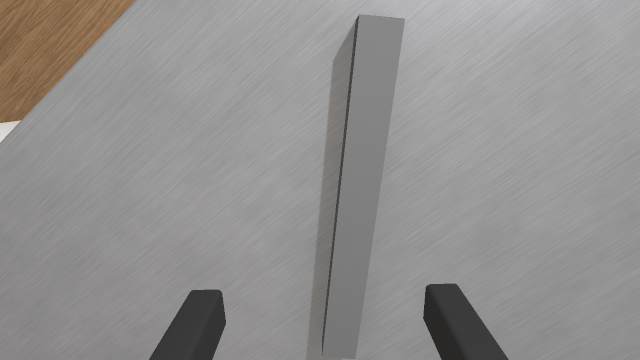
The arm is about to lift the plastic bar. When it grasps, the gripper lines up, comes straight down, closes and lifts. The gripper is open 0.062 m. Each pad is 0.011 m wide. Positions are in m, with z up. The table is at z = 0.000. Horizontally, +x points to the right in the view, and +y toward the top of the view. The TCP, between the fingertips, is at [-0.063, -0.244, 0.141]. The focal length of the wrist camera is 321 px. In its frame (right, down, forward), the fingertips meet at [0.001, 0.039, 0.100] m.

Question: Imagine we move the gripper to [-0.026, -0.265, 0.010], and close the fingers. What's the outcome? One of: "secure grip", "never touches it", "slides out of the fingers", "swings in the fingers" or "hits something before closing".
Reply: secure grip

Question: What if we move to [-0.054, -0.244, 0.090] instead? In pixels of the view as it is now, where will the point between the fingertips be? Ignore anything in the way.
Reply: [341, 231]

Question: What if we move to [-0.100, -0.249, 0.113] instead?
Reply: [230, 269]

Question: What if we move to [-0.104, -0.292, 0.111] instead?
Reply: [230, 351]

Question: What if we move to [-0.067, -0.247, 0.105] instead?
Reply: [313, 254]

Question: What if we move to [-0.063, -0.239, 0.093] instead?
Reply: [322, 224]
